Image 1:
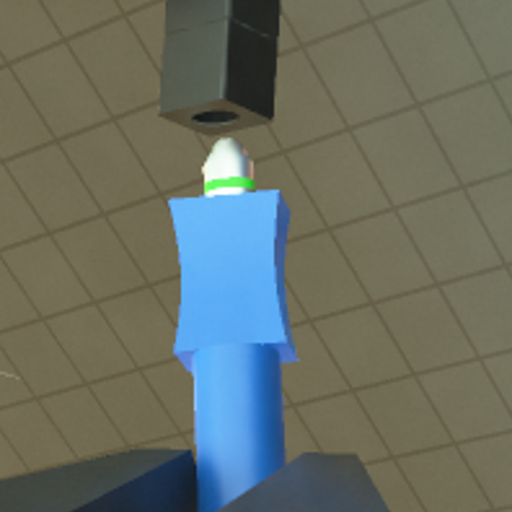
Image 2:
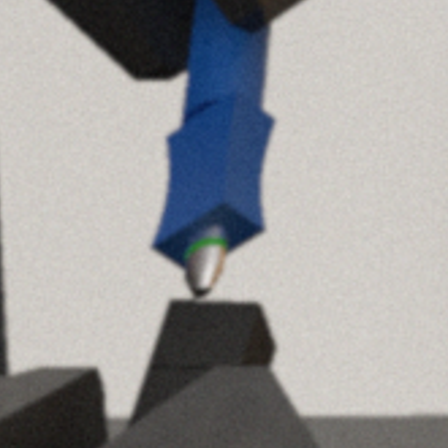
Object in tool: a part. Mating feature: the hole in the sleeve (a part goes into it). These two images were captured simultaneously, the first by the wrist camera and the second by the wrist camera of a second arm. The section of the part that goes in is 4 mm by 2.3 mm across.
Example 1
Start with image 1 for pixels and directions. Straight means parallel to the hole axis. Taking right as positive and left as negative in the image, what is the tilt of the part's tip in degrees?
-6°

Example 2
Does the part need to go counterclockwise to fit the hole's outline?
Yes

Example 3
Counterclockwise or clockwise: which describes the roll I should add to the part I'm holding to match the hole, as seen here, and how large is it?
Counterclockwise, 33°.

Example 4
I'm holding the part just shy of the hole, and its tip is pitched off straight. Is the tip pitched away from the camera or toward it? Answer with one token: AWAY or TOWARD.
AWAY

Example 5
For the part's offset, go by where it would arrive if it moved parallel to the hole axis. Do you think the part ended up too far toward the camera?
Yes

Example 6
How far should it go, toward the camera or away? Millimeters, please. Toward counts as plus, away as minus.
-2.1 mm

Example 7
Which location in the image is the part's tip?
(227, 141)

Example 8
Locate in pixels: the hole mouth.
(215, 118)

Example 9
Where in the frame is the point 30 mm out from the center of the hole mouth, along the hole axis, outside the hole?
(190, 484)

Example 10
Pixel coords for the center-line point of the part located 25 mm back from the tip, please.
(240, 441)

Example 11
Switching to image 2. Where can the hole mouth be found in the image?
(223, 324)

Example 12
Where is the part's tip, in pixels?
(201, 292)

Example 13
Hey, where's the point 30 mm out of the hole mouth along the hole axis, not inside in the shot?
(306, 59)

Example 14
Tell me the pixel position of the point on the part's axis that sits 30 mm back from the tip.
(232, 31)

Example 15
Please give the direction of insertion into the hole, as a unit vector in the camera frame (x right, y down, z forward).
[-0.13, 0.79, -0.59]

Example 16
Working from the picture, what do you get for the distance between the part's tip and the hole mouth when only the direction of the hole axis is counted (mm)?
2.6 mm

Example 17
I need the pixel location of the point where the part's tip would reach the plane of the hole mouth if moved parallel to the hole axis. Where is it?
(193, 317)

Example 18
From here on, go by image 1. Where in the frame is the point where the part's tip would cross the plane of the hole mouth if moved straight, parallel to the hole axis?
(229, 110)
